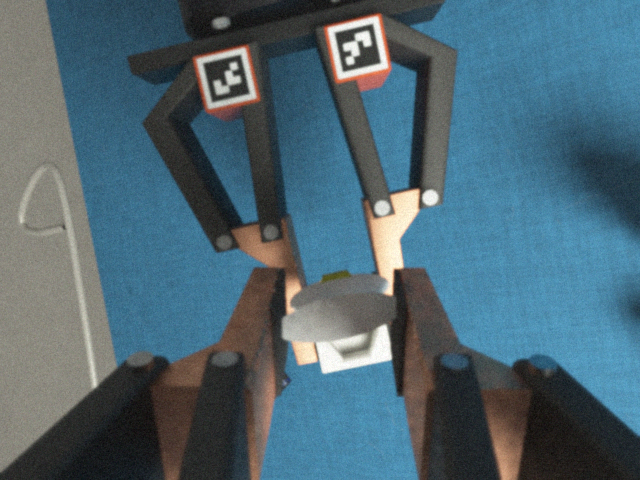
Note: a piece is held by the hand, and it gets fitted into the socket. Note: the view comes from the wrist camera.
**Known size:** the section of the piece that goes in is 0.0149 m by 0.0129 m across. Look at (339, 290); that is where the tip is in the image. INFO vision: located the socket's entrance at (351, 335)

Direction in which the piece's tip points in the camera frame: [0.03, -0.07, 1.00]

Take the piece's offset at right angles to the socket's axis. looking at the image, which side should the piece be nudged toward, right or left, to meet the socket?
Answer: right

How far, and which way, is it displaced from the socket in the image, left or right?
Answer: 3.7 mm left

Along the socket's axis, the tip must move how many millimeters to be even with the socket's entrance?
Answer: Unclear when looking along the axis: probably 0 to 9 mm. A look from the side would settle it.
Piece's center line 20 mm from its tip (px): (339, 302)
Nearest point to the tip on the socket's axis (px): (351, 335)
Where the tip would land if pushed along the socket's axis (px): (339, 290)

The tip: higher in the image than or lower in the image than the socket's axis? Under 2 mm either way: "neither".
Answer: Higher

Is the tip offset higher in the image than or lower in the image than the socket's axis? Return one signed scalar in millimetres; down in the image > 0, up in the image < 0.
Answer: -14.1
